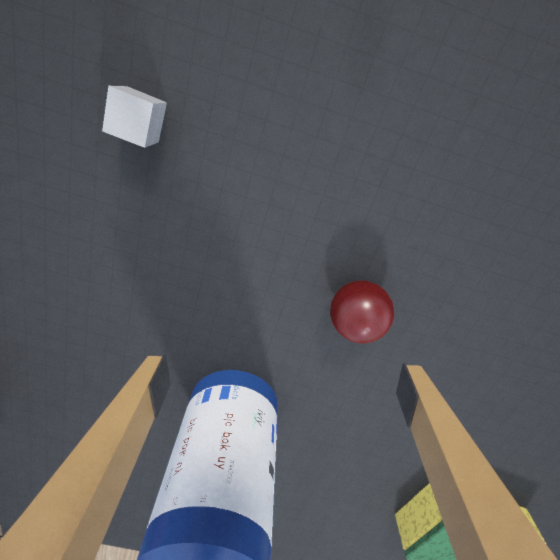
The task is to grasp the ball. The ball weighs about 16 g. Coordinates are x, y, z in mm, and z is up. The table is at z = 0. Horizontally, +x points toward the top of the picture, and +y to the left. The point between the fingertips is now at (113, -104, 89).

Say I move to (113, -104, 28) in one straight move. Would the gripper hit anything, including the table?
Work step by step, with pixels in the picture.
Path of the gripper's tip: (283, 373) to (285, 296)
Height above the table: 89 mm to 28 mm
After 54 mm, a finger hits the ball at (371, 319).
Answer: Yes

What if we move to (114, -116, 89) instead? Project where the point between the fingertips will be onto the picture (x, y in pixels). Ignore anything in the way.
(312, 372)

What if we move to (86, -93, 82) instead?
(259, 407)

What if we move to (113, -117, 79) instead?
(314, 357)

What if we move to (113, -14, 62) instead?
(97, 330)

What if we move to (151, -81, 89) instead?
(219, 291)

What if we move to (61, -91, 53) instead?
(262, 399)

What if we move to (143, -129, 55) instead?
(341, 271)

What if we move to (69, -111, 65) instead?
(296, 407)
